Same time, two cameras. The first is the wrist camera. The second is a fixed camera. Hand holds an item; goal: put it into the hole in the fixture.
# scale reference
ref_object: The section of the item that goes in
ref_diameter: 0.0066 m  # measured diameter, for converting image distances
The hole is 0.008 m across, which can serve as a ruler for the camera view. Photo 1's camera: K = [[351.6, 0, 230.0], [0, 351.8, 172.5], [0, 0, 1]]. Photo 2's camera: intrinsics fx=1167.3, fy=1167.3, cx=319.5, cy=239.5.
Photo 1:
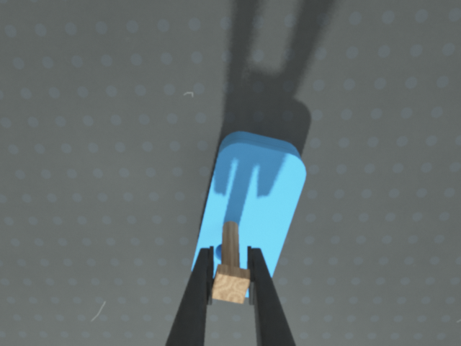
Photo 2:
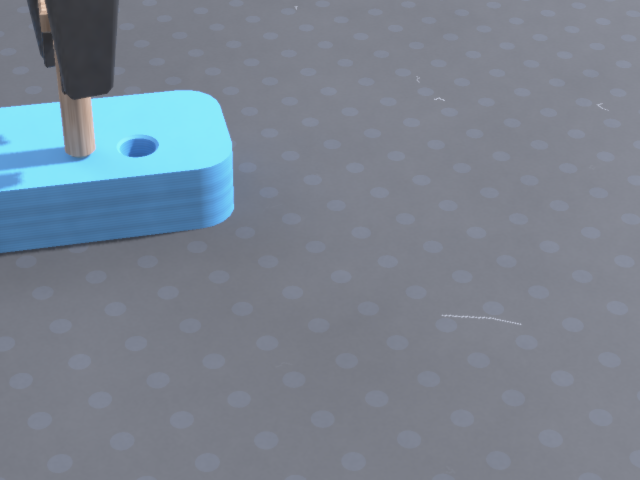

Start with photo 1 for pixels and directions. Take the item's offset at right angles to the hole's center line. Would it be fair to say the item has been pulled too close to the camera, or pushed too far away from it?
pulled

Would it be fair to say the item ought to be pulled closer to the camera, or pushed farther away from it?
pushed
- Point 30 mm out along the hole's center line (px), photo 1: (220, 304)
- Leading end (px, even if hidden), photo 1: (230, 226)

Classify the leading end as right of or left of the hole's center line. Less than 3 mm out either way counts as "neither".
neither

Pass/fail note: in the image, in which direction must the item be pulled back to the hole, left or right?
Left
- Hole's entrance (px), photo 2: (137, 145)
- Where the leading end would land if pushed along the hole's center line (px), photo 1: (230, 226)
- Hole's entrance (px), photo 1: (224, 252)
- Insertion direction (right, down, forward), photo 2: [-0.02, 0.79, 0.61]
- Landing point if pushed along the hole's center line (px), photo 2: (80, 153)

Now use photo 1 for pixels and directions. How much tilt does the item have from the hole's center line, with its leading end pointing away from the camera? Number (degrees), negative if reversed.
-1
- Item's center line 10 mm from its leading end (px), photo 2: (76, 111)
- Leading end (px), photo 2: (80, 152)
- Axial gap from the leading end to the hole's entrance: 0.3 mm

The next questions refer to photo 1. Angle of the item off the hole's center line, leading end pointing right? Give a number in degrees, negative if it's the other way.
-2

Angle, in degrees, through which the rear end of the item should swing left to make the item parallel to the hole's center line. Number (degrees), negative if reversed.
2
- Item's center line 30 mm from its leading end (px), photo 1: (230, 277)
